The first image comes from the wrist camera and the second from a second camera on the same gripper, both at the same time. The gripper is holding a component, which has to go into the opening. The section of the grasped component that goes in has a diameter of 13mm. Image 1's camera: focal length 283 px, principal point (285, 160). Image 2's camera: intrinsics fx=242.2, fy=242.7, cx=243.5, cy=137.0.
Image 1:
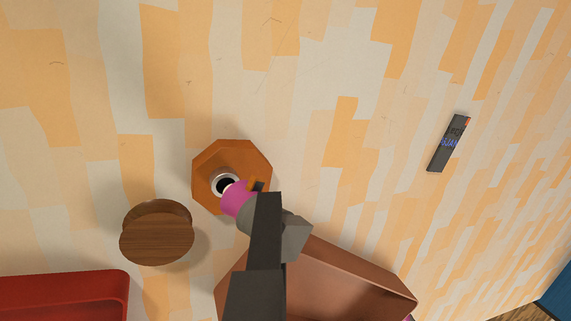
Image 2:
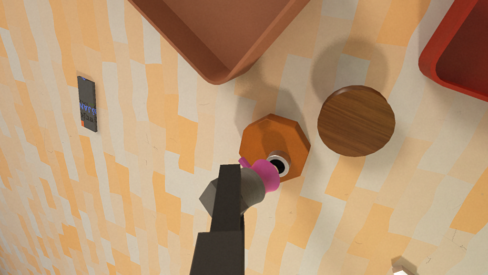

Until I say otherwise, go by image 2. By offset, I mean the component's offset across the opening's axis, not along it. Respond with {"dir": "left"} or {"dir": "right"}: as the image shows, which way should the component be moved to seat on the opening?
{"dir": "right"}
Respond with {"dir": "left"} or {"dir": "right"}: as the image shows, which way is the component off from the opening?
{"dir": "left"}
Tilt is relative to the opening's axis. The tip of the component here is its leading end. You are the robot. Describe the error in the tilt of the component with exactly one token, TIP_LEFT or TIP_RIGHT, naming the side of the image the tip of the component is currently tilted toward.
TIP_RIGHT
